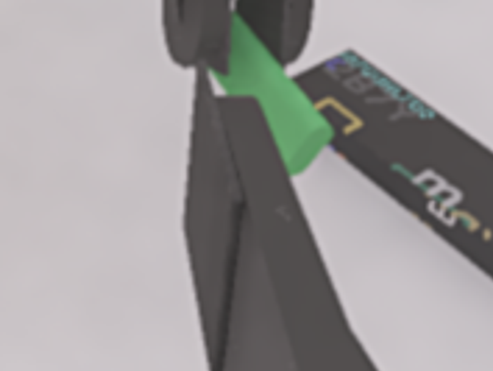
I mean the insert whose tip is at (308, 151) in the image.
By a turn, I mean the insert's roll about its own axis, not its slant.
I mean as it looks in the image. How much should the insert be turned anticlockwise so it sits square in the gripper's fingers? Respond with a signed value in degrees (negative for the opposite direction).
23
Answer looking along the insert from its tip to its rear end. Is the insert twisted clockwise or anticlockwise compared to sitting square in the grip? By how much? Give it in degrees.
23 degrees clockwise
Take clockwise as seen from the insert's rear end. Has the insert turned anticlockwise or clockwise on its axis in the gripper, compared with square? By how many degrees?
23 degrees anticlockwise
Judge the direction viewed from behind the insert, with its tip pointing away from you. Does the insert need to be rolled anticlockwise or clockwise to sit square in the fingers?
clockwise
